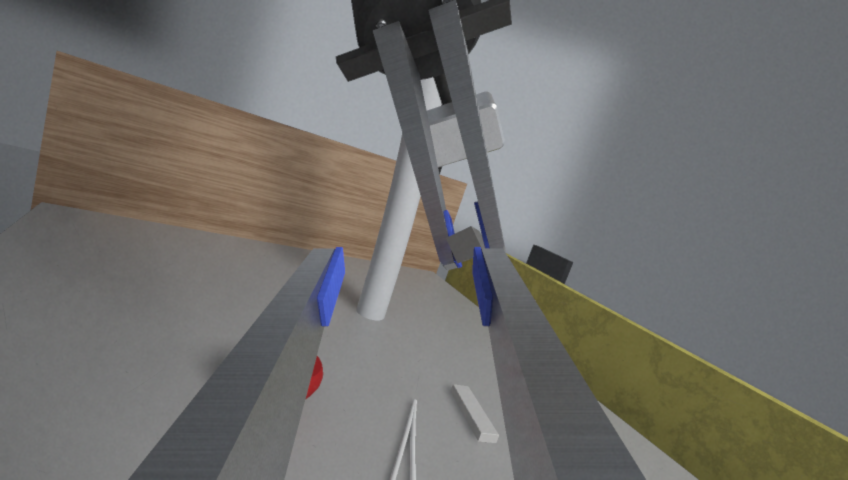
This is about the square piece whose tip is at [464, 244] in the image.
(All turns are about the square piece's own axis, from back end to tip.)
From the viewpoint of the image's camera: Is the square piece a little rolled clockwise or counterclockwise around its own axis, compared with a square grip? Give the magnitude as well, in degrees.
Counterclockwise, 10°
